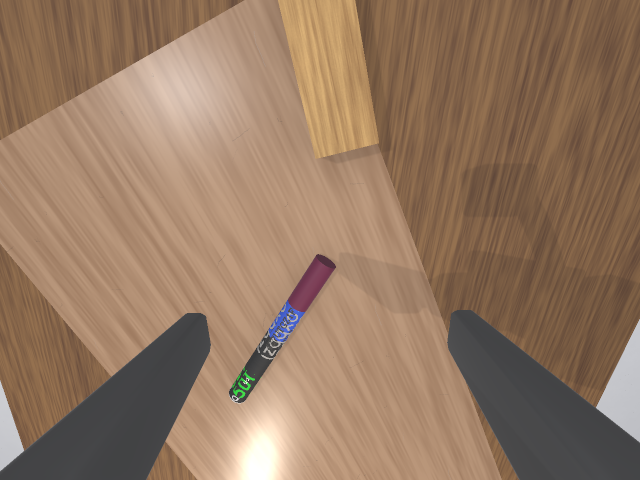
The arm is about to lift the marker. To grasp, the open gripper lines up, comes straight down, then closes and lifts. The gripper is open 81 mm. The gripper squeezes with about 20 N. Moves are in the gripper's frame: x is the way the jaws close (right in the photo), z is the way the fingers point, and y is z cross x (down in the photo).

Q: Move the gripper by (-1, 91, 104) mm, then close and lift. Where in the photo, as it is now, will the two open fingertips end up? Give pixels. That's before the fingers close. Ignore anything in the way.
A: (274, 348) and (380, 347)

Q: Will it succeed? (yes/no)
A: no
